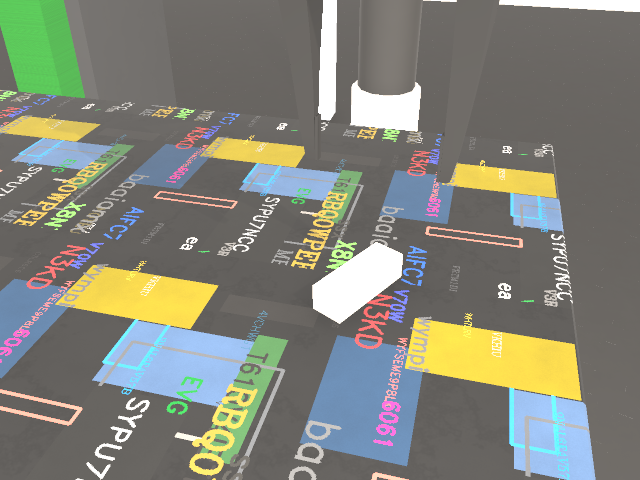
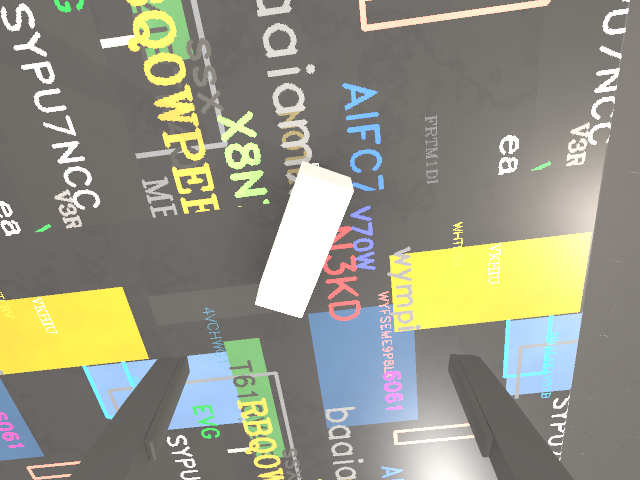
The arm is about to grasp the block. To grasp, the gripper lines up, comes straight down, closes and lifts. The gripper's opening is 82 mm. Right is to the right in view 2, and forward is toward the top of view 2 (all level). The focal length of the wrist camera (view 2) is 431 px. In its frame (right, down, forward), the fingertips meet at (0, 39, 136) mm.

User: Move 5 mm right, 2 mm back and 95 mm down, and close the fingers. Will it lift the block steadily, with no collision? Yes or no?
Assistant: Yes
